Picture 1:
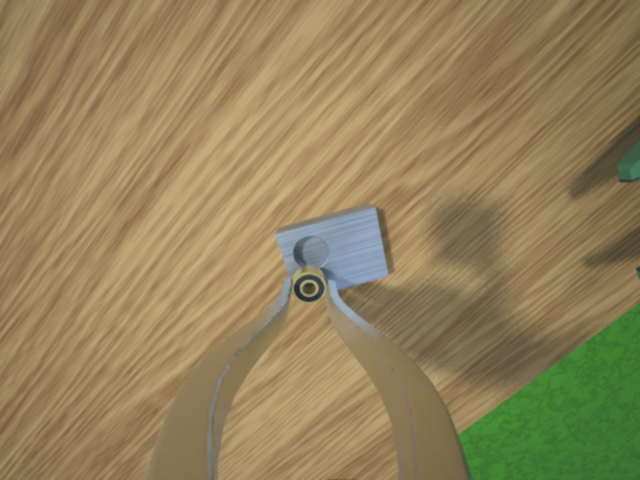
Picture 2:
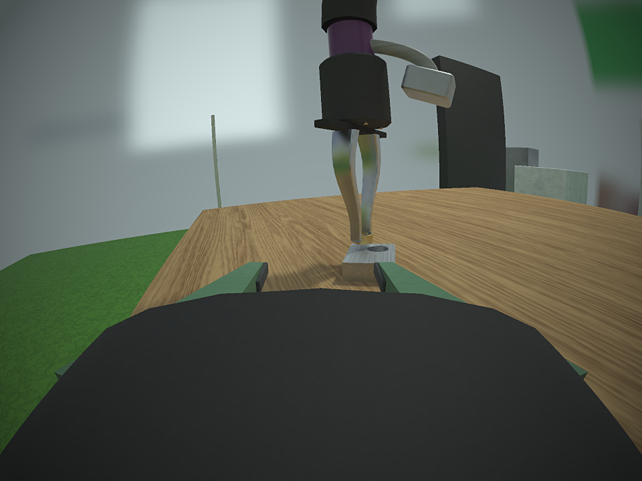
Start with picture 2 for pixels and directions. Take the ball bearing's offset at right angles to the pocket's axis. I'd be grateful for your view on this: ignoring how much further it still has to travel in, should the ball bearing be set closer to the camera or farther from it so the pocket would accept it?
closer
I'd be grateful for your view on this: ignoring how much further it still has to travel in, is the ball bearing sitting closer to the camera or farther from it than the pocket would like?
farther
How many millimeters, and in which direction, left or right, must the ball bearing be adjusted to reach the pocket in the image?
14.0 mm, right
